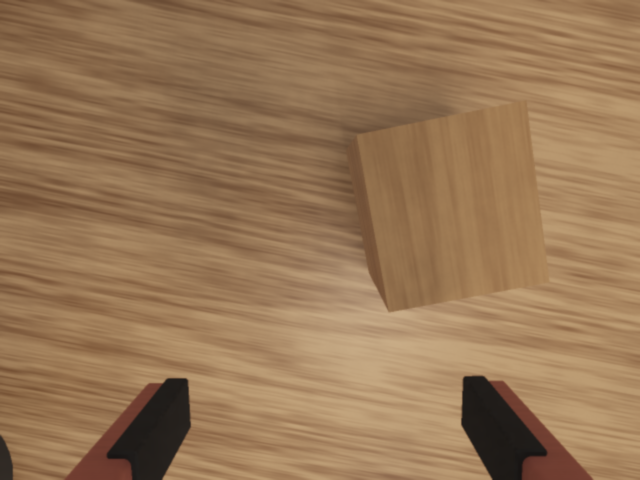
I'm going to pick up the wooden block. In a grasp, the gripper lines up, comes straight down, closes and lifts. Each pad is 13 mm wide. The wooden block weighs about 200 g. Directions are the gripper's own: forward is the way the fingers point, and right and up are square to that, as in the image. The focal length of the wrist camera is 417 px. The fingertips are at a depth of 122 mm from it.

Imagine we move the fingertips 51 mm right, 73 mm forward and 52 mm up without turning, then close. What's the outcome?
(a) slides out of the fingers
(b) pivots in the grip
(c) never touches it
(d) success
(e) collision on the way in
d
